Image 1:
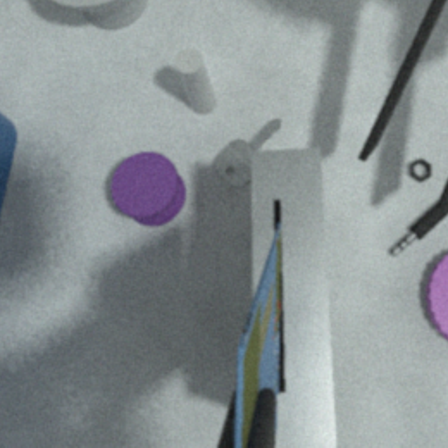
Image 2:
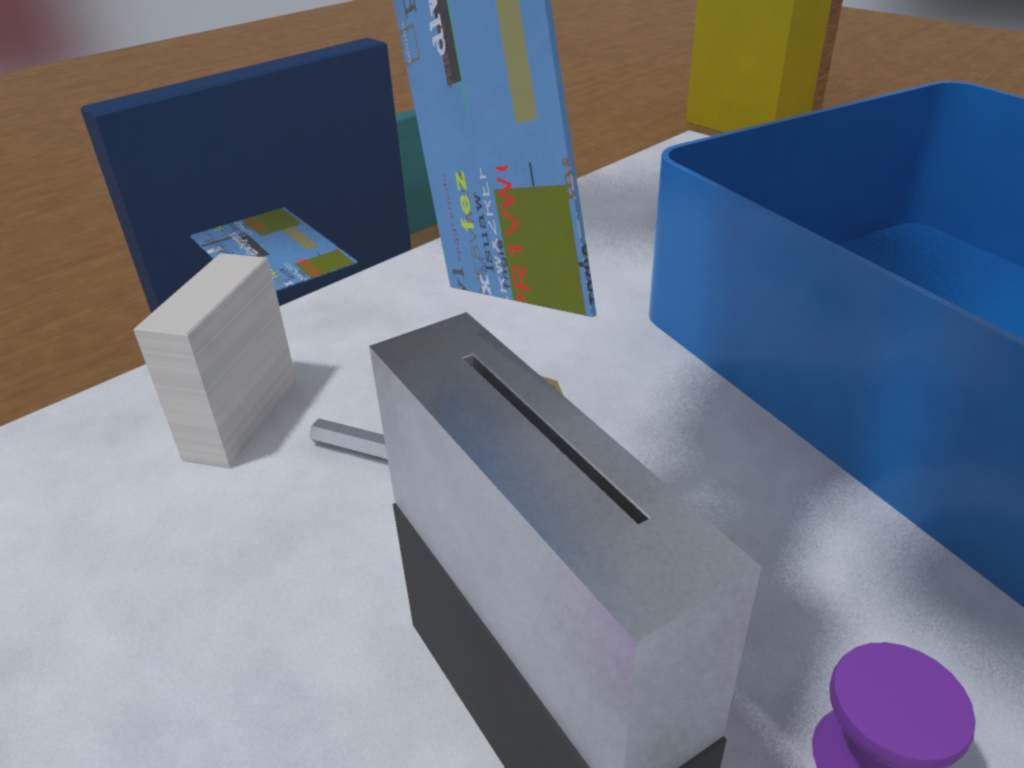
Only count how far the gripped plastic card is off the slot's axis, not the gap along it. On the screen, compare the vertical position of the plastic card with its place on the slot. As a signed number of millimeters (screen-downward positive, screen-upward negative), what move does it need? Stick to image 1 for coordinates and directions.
-10.0 mm
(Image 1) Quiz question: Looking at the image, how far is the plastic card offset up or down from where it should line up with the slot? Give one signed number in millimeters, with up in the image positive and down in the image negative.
-10.0 mm
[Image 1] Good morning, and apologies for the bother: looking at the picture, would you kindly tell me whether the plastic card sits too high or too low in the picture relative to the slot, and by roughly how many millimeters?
Too low, by 10.0 mm
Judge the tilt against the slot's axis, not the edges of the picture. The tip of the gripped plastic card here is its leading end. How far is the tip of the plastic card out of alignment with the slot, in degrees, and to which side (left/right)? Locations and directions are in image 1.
2.1 degrees, right
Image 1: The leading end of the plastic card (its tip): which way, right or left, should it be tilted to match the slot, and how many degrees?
Left, 2.1°
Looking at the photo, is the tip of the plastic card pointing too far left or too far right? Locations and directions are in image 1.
It's pointing too far right.
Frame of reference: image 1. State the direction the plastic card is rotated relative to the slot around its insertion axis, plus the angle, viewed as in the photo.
clockwise, 3.6°
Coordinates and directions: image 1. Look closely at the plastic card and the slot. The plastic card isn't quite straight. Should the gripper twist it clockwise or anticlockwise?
anticlockwise
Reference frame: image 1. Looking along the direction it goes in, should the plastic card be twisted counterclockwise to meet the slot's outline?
Yes.
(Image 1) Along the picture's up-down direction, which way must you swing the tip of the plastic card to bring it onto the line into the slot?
Downward
